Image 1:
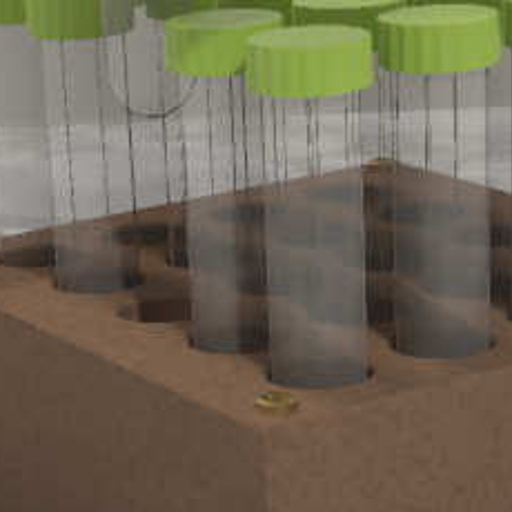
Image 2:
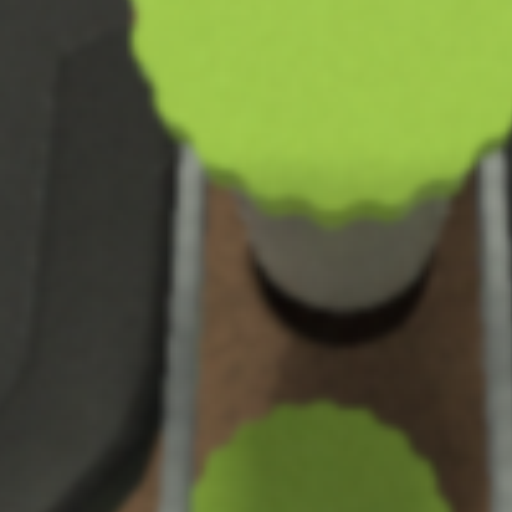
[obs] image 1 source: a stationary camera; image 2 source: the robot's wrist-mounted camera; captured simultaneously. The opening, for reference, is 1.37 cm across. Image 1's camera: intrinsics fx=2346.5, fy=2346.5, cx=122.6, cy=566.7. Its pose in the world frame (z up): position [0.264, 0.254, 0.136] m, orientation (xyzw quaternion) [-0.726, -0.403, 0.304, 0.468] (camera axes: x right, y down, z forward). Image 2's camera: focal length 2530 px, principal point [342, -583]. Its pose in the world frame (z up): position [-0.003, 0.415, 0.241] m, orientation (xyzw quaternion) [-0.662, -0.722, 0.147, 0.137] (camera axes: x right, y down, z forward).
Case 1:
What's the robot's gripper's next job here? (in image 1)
It's lined up and straight, so guide it straight in.
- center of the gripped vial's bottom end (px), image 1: [154, 116]
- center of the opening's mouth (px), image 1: [165, 308]
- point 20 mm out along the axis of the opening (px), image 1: [157, 170]
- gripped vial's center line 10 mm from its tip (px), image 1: [149, 43]
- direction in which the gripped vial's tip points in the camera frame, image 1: [0.07, 0.92, 0.38]
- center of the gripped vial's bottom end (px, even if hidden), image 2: [343, 214]
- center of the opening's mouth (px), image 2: [343, 251]
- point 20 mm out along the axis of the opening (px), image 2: [344, 224]
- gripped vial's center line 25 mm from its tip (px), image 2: [342, 167]
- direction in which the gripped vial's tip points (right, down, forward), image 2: [0.00, 0.40, 0.92]
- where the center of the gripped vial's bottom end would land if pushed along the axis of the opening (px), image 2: [341, 253]
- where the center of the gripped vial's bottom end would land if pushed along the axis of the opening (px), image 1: [165, 308]
